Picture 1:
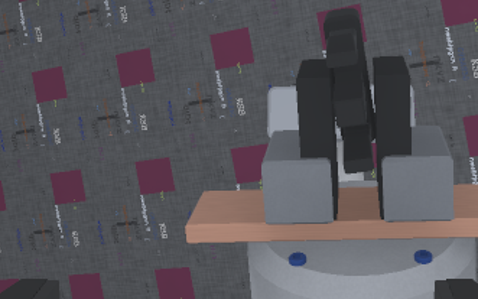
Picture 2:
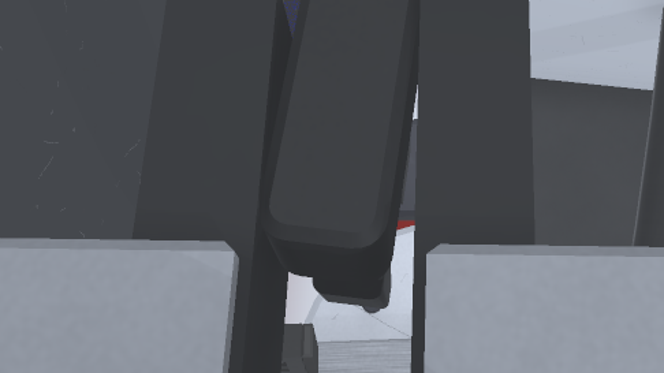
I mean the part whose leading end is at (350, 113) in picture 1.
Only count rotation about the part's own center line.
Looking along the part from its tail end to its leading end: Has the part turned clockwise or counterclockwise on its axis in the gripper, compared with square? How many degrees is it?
clockwise, 6°
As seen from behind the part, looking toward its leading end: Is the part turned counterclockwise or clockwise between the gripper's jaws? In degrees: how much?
clockwise, 6°
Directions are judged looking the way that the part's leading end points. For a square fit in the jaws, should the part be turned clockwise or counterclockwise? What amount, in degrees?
counterclockwise, 6°
